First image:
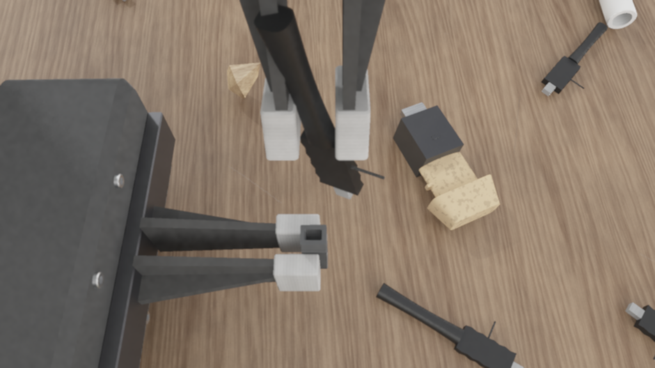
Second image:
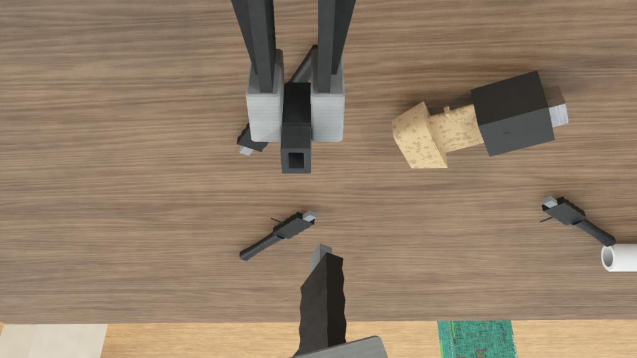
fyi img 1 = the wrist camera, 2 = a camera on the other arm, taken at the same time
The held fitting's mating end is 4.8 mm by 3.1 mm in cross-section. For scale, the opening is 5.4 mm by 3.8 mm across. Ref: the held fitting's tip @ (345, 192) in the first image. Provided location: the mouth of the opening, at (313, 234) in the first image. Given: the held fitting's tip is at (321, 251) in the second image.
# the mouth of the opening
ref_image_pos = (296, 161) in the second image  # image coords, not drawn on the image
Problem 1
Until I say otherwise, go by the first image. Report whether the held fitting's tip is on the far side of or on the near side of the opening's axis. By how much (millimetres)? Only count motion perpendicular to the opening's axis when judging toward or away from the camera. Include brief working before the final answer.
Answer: The first image: tip at (345, 192), opening at (313, 234)
The second image: tip at (321, 251), opening at (296, 161)
Let g be the gap along the axis, d the offset away from the first image's camera, and s the offset to the right in the first image
s ≈ 10.4 mm
In the first image it looks 11.3 mm out along the axis: 0.39 g + 0.92 d - 0.07 s = 11.3
In the second image it looks 20.0 mm out along the axis: 0.73 g - 0.06 d + 0.68 s = 20.0
Solving: g = 18.2 mm, d = 5.4 mm
Answer: far side, 5.4 mm

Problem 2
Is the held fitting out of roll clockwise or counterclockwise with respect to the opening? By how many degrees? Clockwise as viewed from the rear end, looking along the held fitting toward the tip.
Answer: clockwise, 27 degrees

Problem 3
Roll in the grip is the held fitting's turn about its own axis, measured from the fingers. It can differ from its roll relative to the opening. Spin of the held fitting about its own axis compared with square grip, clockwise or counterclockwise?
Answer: clockwise
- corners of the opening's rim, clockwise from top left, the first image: (305, 229), (321, 229), (321, 239), (304, 239)
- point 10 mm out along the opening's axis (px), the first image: (312, 221)
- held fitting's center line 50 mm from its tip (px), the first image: (304, 91)
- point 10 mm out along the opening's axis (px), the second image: (294, 194)
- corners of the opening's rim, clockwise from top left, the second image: (287, 153), (303, 153), (304, 169), (288, 169)
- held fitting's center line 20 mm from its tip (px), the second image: (321, 326)
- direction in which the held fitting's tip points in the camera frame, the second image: [0.01, -0.61, 0.79]
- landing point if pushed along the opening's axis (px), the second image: (320, 189)
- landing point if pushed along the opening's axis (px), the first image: (344, 218)

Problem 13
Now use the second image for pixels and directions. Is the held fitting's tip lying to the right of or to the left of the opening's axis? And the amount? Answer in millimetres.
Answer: right, 6.0 mm

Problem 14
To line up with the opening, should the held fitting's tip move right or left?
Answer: left

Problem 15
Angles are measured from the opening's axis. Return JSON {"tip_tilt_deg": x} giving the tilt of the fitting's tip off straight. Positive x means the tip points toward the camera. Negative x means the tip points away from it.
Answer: {"tip_tilt_deg": -11}

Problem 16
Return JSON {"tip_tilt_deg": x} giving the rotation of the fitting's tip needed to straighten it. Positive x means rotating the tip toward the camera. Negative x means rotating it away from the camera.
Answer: {"tip_tilt_deg": 11}
